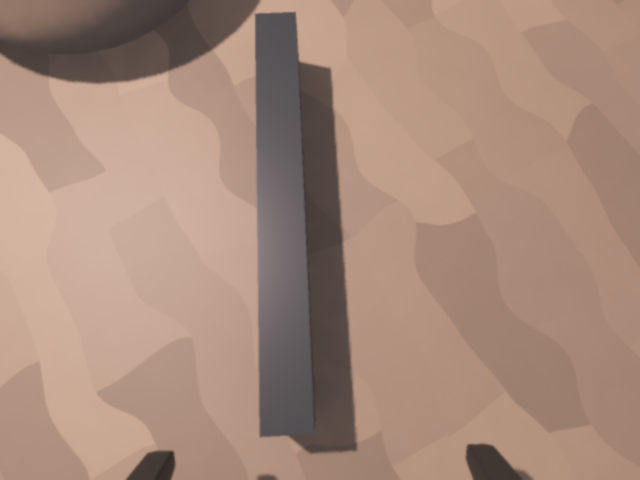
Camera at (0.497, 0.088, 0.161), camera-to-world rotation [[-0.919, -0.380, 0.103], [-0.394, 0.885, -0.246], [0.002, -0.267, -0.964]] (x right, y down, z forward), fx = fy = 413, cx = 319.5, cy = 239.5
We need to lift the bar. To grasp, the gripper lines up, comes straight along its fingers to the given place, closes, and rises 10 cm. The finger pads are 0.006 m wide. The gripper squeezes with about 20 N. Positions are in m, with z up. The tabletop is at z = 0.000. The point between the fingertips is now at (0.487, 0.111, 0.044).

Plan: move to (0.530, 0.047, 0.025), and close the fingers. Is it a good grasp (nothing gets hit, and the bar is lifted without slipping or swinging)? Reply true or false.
true

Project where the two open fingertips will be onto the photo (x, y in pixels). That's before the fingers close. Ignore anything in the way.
(174, 206) and (388, 202)
